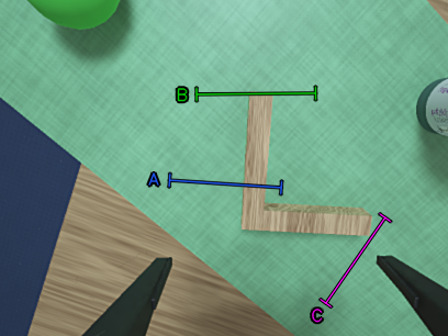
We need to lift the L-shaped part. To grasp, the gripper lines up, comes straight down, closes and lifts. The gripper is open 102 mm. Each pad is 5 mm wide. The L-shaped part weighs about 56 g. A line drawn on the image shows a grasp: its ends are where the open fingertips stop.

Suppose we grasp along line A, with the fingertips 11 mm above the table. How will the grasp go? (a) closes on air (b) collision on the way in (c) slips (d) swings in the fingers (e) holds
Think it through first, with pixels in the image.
Open fingertips: (169, 180) and (281, 187)
Way in: clear.
The fingers overlap it by 11 mm from their tips.
Width at the pads: 18 mm
Once gripped, the pads press on it head-on.
Weight: about 56 g
Center of mass: (282, 187), 26 mm horizontally from the middle of where it's gripped
The pads can hold that.
Answer: e
